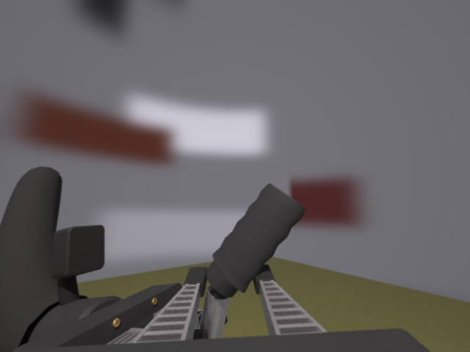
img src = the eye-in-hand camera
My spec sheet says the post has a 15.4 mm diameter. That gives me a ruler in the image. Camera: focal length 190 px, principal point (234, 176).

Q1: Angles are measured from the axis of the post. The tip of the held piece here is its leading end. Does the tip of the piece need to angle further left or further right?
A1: Further right

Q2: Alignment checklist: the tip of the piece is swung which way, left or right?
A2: left

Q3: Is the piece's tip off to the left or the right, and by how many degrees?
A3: The left, 25°

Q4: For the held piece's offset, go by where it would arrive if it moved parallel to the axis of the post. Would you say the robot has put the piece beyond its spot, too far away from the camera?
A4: No

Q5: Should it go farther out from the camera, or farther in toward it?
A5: Farther out from the camera, 1.7 mm.

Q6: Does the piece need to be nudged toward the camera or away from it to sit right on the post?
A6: Away from it

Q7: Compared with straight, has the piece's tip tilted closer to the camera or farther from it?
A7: Closer to the camera.

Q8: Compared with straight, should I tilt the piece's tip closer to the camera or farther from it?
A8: Farther from the camera.
